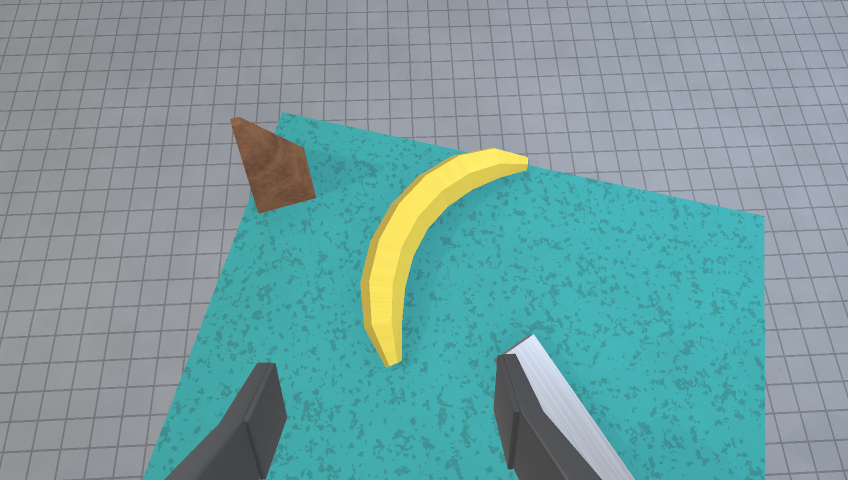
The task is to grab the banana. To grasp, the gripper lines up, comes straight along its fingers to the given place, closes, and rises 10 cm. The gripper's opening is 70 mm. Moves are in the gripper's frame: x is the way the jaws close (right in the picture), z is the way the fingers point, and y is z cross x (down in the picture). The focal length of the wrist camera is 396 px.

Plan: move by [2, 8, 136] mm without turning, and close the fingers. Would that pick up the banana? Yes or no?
No

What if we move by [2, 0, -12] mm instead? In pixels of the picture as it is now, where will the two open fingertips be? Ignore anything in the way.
[275, 420] and [507, 411]
